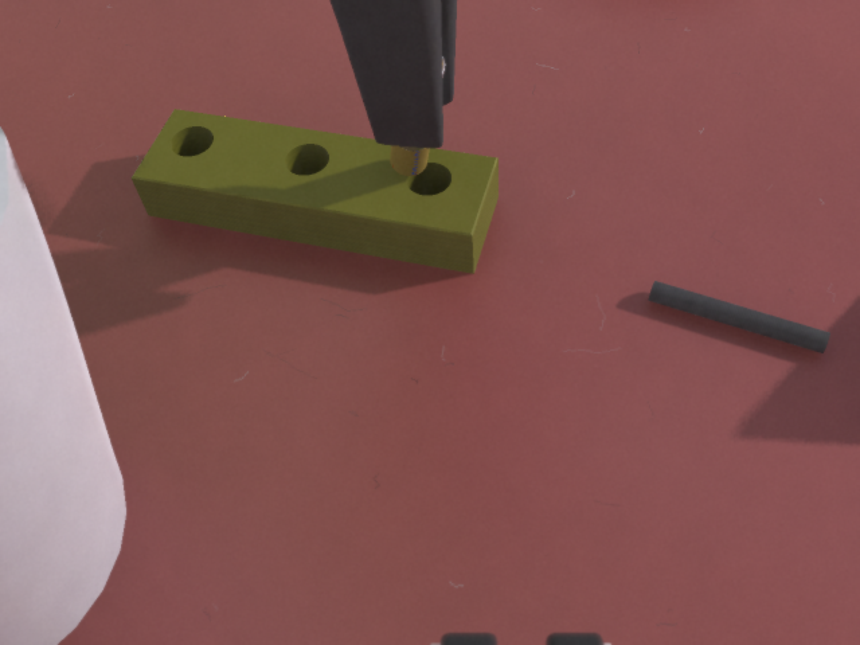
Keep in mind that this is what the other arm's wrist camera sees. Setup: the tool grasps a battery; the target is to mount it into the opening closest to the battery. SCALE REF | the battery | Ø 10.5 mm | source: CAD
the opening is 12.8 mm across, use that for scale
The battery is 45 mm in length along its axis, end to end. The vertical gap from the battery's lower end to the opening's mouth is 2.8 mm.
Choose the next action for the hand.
Tilt the battery's back end 8 deg left and 14 deg away from the camera, pivoting on its tip. Move the battery 0.52 cm right and 0.51 cm toward the camera. Then push it straight in.
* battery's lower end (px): (408, 160)
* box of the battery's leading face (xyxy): [390, 145, 426, 176]
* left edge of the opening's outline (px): (406, 181)
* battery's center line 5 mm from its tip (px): (409, 151)
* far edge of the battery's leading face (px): (407, 145)
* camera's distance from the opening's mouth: 26.5 cm
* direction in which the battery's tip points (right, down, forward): [-0.10, 0.37, 0.92]
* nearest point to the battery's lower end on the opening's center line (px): (428, 171)
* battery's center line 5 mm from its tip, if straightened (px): (406, 147)
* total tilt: 17 deg
